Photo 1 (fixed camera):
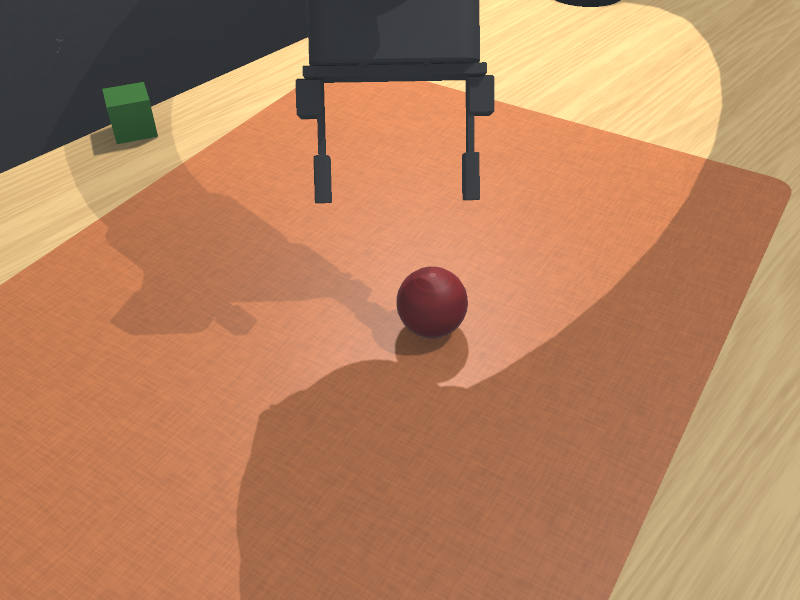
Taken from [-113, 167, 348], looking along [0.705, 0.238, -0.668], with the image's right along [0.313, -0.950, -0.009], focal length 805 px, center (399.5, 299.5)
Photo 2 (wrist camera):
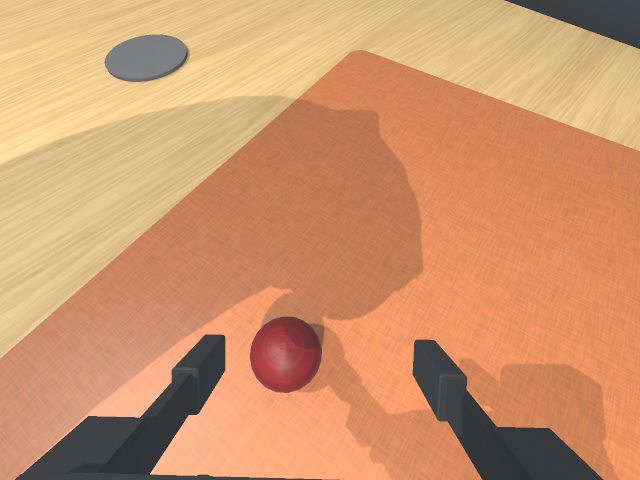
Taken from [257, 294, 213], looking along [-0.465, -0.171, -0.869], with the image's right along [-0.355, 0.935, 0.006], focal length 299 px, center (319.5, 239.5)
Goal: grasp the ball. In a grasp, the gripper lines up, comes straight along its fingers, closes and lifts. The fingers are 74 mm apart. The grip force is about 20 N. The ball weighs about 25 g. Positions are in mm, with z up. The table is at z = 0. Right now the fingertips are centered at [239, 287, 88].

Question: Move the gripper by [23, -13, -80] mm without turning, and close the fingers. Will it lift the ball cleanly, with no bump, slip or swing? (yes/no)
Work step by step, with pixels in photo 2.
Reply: Open fingertips: [223, 404] and [346, 407]
Their height above the table: 8 mm
Way in: clear.
Between the pads: nothing. They close 4 mm to the side of it.
Answer: no

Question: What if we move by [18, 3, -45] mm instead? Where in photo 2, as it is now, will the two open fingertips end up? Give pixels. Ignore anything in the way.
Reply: [238, 405] and [387, 409]

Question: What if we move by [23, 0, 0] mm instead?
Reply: [193, 416] and [399, 421]

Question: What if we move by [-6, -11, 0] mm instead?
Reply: [209, 329] and [389, 333]

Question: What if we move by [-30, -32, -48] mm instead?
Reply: [225, 297] and [348, 300]

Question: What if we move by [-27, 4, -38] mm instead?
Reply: [274, 318] and [410, 321]

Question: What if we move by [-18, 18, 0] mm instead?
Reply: [285, 325] and [464, 329]

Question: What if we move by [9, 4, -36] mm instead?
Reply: [242, 386] and [395, 390]
